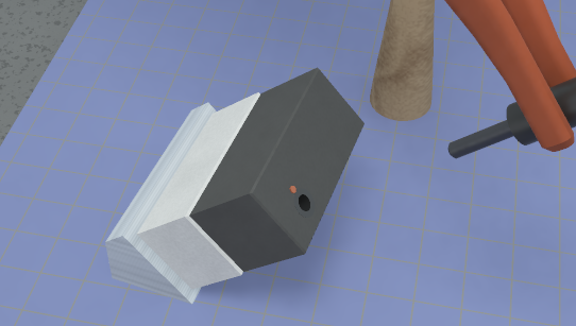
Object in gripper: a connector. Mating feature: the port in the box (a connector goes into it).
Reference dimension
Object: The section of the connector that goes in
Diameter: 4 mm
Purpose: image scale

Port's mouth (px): (304, 202)
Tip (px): (451, 151)
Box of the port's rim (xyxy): [298, 194, 310, 211]
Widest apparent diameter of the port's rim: 18 px
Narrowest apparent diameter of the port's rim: 11 px
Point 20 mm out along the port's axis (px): (362, 183)
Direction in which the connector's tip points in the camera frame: [-0.70, 0.34, 0.63]
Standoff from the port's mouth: 46.7 mm
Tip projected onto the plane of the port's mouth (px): (306, 200)
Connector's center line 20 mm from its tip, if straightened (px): (527, 125)
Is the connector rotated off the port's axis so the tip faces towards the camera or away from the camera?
Towards
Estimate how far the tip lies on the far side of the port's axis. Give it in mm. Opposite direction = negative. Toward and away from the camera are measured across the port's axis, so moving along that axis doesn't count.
1.1
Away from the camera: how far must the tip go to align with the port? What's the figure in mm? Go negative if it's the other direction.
-1.1
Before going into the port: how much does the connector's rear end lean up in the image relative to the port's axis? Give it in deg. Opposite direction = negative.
3
